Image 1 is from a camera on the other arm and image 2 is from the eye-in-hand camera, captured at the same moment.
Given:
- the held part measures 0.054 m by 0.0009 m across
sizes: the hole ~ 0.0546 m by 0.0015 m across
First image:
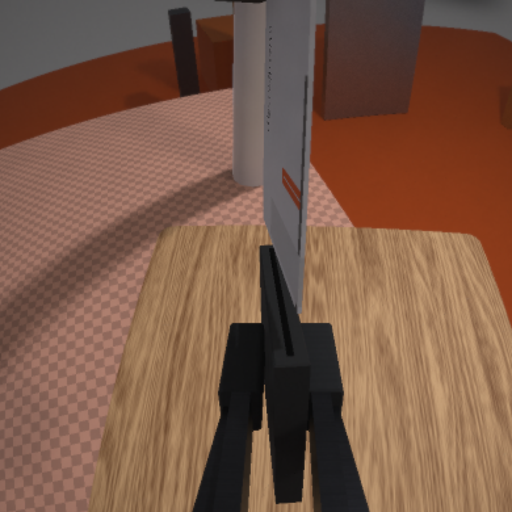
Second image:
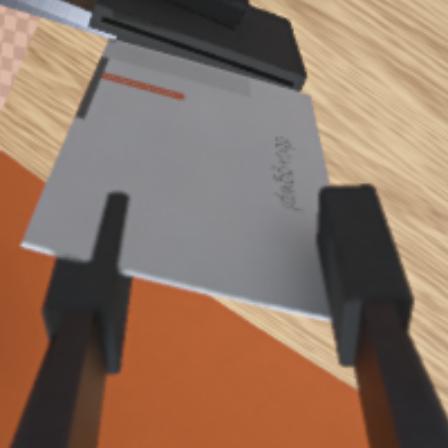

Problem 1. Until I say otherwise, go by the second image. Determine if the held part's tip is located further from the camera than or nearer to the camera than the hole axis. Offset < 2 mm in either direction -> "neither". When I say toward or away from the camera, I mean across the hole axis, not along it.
neither
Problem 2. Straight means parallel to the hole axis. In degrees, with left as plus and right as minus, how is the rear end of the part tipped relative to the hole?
+2°
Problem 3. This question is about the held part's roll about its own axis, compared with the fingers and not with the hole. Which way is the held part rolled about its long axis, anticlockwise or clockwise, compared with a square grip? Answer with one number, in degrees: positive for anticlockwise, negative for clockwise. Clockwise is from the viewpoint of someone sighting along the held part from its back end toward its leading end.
-18
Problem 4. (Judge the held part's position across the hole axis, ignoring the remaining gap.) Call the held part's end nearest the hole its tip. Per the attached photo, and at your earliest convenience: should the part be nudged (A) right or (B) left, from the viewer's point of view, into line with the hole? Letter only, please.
B
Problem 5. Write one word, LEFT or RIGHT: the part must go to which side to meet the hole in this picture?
LEFT
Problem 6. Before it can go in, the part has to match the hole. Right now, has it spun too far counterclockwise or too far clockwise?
counterclockwise
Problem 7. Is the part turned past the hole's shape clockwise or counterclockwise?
counterclockwise
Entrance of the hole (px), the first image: [278, 290]
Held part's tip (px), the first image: [278, 255]
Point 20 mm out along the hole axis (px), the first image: [278, 214]
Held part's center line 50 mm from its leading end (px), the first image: [283, 48]
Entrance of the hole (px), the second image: [199, 51]
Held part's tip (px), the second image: [210, 67]
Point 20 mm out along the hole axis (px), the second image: [198, 81]
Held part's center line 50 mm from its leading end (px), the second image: [203, 168]
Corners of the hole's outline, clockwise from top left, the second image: [105, 17], [291, 81], [289, 86], [103, 22]
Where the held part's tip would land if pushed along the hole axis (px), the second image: [210, 56]
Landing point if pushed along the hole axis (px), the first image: [278, 283]
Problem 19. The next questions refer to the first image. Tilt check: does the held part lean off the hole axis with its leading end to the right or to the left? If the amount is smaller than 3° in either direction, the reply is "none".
none
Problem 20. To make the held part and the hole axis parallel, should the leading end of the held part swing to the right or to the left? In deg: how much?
Right, 1°
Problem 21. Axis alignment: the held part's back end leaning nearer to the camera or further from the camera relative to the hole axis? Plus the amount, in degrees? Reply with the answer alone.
Nearer, 1°
